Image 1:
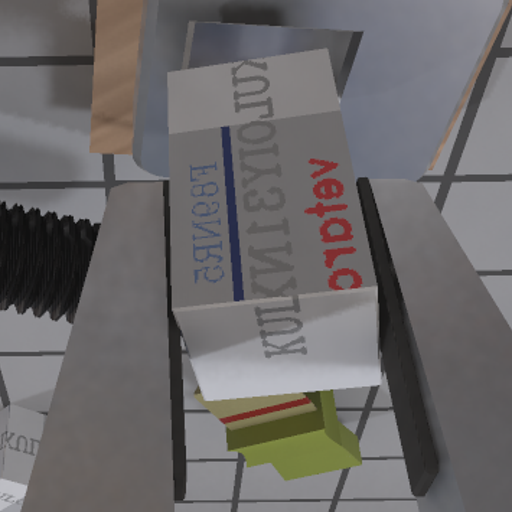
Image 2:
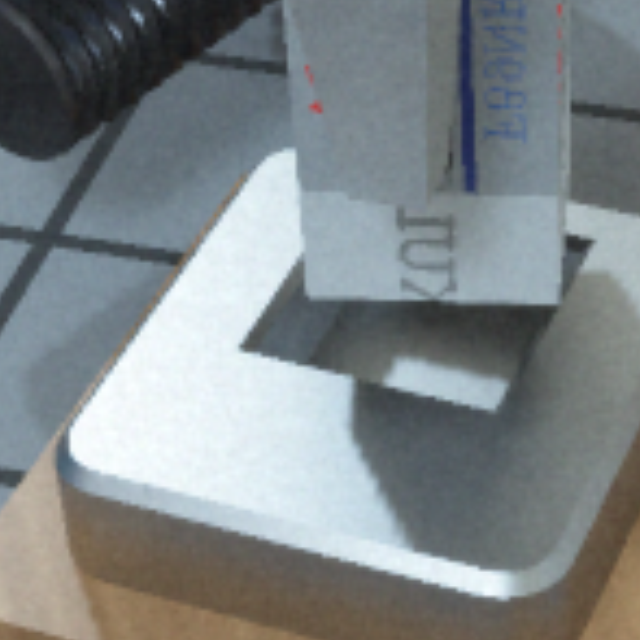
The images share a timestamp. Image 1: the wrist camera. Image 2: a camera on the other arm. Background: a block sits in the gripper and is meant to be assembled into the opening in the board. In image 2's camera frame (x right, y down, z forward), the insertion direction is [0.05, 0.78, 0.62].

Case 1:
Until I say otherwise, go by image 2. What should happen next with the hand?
Roll the block 17° clockwise, as seen from its back end. Move the block 2 mm left and 1 mm closer to the camera. Then guide it straight in.

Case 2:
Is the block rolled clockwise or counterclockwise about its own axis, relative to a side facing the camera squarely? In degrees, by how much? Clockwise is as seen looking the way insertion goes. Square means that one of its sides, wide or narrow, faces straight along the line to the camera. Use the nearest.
6° clockwise

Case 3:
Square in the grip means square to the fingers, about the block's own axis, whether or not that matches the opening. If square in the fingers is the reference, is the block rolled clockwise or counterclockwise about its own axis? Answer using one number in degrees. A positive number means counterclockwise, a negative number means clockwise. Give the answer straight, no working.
11

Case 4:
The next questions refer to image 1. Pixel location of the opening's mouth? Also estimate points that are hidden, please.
(261, 89)

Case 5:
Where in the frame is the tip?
(255, 113)

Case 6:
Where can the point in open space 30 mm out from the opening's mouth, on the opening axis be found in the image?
(284, 256)

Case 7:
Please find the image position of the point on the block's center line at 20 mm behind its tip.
(268, 226)

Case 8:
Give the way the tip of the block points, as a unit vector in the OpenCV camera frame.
[0.01, -0.72, 0.70]

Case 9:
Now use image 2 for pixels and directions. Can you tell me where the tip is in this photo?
(442, 225)

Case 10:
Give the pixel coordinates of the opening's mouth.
(419, 293)

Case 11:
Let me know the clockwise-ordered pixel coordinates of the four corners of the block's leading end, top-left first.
(335, 149), (571, 155), (558, 307), (306, 299)

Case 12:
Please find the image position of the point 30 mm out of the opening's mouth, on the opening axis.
(405, 14)

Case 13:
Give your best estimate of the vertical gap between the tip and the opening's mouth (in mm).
7

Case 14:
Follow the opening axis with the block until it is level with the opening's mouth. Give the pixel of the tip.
(445, 285)

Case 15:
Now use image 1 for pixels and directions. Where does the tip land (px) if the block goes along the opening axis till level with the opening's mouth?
(251, 80)

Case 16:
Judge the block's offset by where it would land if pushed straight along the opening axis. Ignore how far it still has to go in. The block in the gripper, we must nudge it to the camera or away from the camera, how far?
Away from the camera, 2 mm.

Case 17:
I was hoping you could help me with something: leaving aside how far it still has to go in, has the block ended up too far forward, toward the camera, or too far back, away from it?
forward
